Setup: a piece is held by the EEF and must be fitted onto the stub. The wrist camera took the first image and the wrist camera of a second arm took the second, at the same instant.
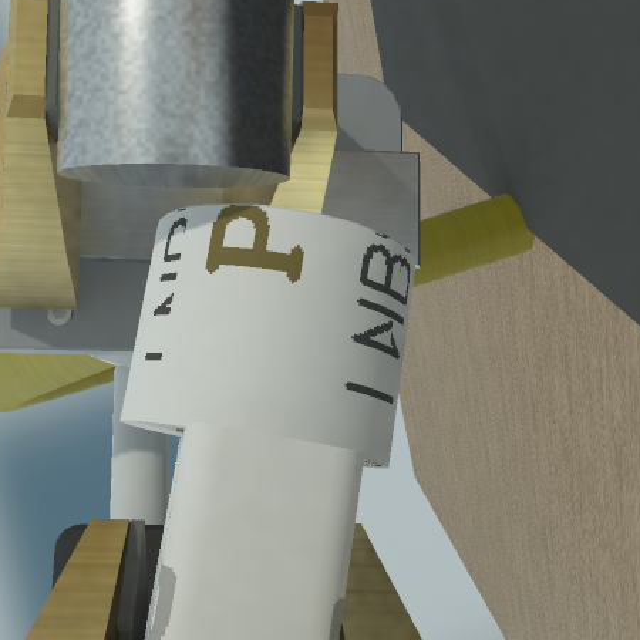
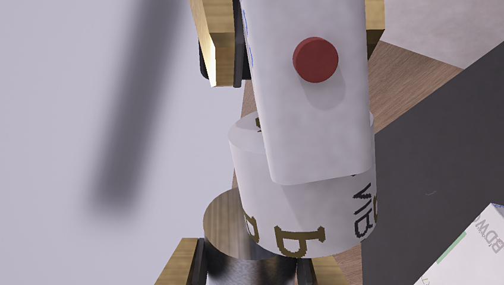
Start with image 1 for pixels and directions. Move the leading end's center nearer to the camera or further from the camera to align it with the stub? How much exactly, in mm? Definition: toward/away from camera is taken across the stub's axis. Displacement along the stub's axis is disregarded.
nearer, 6.3 mm

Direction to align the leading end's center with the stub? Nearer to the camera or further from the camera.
nearer

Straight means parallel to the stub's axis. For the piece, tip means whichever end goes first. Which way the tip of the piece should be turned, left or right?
It should be turned to the left.

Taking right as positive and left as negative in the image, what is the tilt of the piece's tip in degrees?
8°

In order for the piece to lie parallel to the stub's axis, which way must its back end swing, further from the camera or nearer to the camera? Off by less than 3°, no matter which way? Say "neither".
further

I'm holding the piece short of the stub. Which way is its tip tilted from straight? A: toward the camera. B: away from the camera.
B
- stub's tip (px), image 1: [174, 177]
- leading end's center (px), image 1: [285, 246]
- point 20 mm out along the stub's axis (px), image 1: [170, 370]
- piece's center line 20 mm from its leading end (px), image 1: [255, 426]
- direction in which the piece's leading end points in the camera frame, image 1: [0.17, -0.97, 0.19]
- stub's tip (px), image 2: [252, 218]
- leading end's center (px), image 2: [309, 214]
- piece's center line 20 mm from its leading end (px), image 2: [299, 131]
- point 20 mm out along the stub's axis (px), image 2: [253, 153]
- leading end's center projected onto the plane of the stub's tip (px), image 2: [306, 235]
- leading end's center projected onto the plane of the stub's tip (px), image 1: [286, 185]
